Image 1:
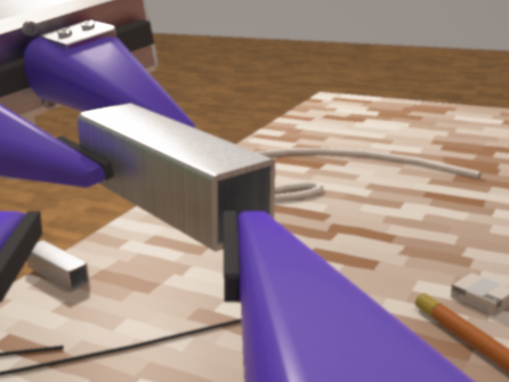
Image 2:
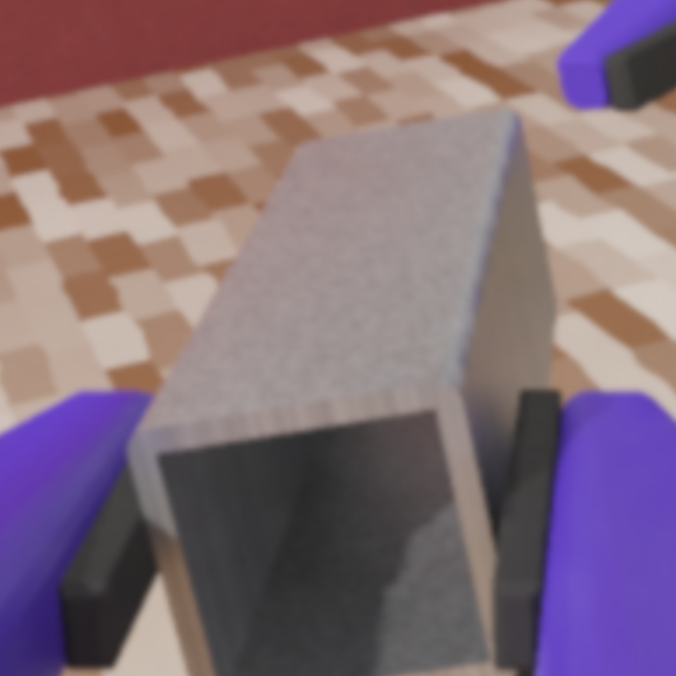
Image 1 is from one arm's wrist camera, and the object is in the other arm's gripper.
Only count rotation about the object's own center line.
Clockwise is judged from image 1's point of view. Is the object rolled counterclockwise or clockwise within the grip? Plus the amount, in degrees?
clockwise, 10°
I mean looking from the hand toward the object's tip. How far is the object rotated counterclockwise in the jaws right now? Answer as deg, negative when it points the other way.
10
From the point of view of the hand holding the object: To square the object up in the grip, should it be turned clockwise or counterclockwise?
clockwise
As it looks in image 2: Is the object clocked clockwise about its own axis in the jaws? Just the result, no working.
no
